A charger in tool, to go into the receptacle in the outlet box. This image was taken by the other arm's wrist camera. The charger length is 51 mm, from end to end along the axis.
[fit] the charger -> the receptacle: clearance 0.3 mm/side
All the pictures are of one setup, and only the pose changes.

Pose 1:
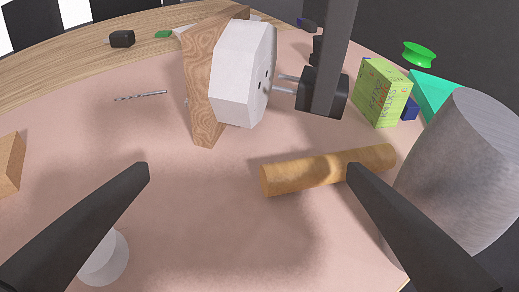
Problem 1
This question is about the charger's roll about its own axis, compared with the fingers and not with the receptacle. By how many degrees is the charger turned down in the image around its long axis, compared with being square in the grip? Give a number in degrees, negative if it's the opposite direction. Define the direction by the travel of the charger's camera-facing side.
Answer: 0
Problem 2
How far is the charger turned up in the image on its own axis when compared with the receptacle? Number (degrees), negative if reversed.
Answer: 0
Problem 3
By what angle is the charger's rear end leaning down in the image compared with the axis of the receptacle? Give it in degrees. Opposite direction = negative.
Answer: 0
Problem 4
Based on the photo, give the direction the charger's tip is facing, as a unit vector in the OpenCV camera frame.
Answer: [-0.96, -0.23, 0.18]
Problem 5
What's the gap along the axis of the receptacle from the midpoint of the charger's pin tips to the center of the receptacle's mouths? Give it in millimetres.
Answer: 9.0 mm

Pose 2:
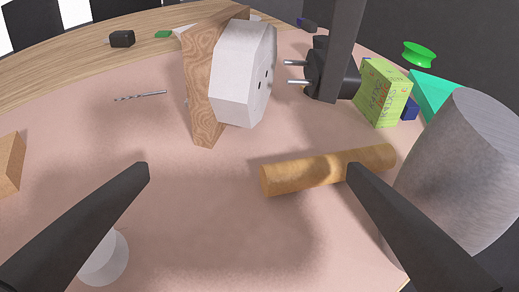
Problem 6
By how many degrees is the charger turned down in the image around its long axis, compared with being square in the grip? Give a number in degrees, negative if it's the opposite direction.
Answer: 5
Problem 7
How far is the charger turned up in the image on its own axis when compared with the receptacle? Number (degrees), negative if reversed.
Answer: -19
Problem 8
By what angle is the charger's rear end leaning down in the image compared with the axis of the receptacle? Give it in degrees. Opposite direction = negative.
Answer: -9
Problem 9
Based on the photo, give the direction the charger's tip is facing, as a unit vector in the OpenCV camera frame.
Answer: [-0.99, 0.01, -0.11]
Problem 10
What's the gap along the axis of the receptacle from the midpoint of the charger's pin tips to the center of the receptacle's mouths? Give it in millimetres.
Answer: 15.3 mm

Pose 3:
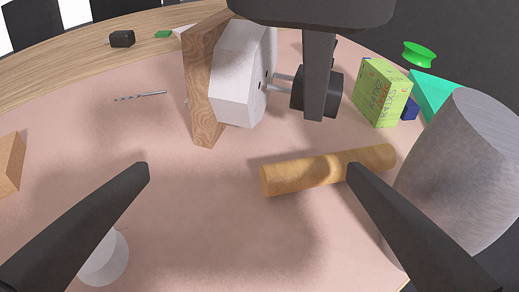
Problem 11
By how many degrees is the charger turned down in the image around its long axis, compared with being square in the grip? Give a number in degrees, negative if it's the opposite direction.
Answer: -17
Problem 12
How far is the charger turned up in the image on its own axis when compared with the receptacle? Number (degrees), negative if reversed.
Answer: 0
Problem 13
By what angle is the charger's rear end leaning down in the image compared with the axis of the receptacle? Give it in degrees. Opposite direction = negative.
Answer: 0
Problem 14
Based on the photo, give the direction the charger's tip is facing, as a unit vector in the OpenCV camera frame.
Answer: [-0.96, -0.23, 0.18]
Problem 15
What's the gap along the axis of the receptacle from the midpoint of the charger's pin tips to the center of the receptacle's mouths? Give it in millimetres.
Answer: 5.3 mm

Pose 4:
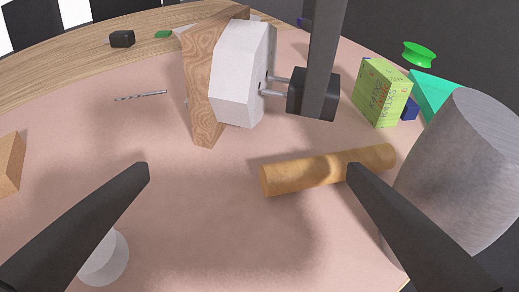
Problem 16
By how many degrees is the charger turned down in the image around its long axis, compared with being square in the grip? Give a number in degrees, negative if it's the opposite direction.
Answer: 2
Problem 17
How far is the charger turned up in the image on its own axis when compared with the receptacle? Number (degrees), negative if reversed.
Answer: -3
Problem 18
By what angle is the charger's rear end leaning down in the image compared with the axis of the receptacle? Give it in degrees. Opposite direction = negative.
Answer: -2
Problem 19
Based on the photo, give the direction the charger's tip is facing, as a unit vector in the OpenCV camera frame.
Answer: [-0.97, -0.20, 0.16]
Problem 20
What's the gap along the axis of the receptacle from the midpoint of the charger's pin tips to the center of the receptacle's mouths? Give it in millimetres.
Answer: 3.2 mm

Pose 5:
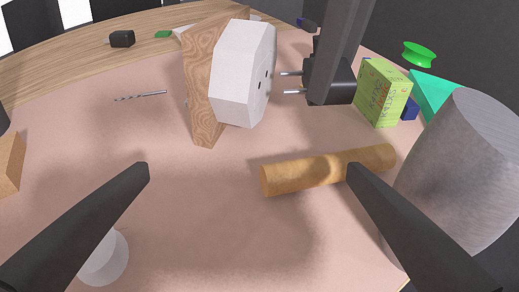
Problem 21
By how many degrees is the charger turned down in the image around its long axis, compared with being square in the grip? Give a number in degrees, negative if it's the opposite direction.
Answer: 20
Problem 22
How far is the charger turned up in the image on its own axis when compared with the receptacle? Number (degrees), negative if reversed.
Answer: -15
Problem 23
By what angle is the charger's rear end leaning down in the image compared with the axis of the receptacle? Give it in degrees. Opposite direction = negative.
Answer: -15
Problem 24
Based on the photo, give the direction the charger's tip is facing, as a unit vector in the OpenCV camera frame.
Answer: [-1.00, 0.07, 0.00]
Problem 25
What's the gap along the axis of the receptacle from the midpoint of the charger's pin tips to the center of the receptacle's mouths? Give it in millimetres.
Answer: 13.6 mm

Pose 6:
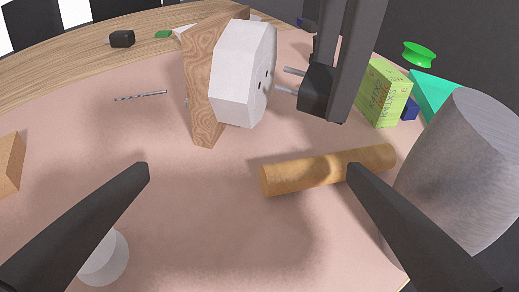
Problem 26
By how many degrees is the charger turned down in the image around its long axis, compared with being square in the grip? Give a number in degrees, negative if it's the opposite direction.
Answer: 20
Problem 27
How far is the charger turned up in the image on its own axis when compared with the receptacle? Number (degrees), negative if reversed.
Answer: -20
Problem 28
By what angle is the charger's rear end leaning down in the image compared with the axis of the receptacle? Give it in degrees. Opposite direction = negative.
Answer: 5
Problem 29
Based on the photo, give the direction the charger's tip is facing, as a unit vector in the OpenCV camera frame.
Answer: [-0.91, -0.33, 0.23]
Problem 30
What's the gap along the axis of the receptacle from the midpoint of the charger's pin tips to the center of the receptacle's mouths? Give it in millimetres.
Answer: 12.3 mm

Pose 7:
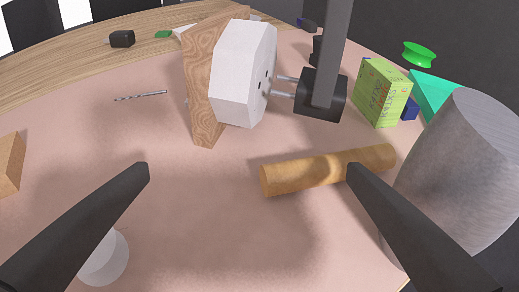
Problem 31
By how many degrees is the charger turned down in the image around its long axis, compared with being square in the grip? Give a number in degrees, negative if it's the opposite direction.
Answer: 30
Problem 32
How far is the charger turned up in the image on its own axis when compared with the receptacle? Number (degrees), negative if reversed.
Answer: -8
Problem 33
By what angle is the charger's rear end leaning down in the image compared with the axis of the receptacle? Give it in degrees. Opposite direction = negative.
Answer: 0
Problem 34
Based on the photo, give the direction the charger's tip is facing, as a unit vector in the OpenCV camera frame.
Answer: [-0.96, -0.23, 0.18]
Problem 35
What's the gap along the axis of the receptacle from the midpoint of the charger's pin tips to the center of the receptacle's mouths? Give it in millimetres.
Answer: 8.4 mm

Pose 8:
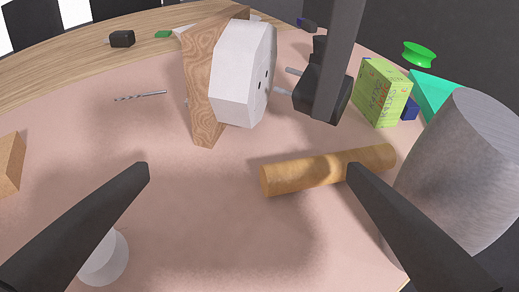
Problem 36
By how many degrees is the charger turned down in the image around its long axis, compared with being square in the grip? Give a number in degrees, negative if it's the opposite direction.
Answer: 29
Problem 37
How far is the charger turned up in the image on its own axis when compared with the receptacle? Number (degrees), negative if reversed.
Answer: -29
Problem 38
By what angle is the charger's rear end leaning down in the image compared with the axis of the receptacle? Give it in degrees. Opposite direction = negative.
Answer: 7
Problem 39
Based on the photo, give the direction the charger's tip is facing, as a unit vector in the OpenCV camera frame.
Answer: [-0.84, -0.40, 0.37]
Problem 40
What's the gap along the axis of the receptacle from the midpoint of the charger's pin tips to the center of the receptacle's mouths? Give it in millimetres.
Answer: 11.3 mm
